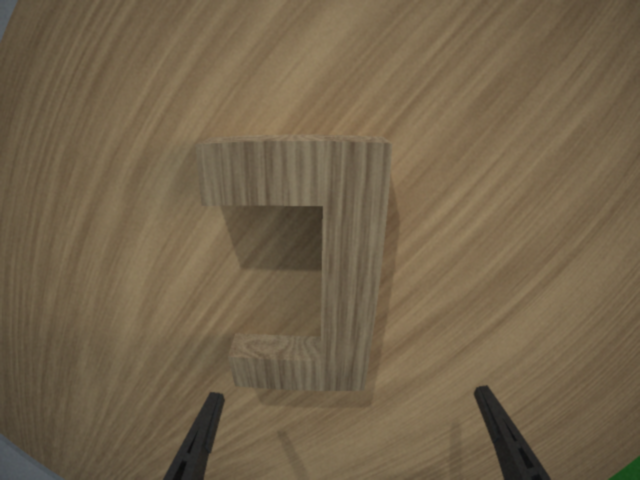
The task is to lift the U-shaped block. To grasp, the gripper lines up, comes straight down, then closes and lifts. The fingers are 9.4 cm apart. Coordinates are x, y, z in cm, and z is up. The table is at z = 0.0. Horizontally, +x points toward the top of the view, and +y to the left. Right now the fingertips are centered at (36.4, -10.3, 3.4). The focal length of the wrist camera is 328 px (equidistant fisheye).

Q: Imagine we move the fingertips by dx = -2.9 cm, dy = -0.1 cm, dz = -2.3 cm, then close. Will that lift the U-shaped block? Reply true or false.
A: false
